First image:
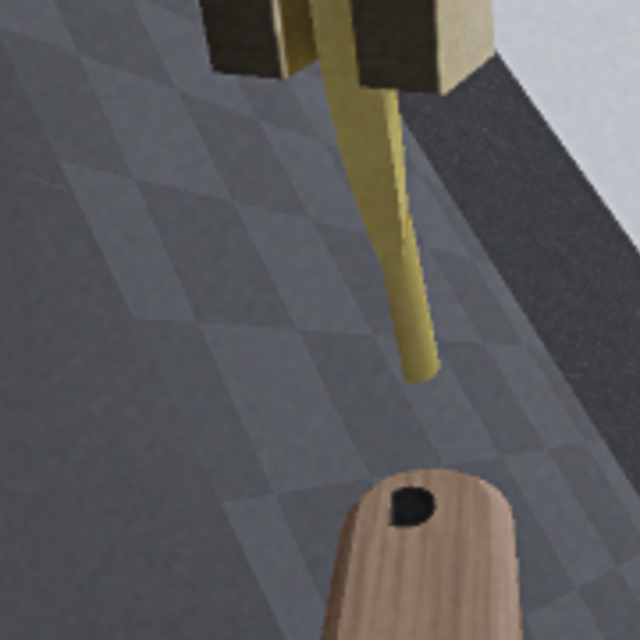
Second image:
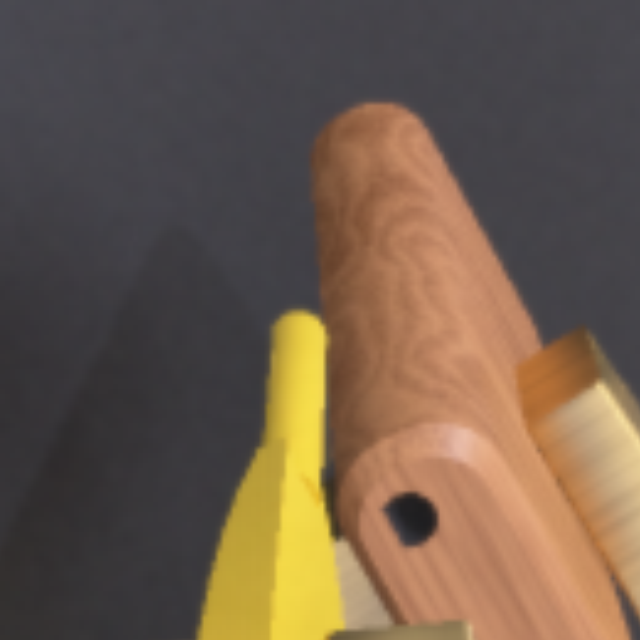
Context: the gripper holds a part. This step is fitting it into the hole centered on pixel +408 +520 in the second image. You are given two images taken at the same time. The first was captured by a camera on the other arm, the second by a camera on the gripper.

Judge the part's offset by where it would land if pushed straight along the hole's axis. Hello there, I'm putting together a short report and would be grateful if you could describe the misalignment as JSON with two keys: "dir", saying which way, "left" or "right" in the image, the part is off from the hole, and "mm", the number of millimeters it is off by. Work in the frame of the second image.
{"dir": "left", "mm": 8}

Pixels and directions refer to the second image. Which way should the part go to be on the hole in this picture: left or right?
right

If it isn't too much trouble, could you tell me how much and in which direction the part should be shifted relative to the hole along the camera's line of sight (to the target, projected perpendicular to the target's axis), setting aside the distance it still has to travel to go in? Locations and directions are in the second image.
19 mm away from the camera

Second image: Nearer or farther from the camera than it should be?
nearer

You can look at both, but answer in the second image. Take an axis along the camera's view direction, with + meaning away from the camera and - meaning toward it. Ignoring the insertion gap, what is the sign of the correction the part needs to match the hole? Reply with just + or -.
+

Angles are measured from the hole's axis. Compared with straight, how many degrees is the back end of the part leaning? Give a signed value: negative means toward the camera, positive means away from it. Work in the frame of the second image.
+2°

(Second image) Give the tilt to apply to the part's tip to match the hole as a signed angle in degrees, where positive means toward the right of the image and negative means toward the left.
-5°

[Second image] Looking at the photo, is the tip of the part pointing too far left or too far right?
It's pointing too far right.
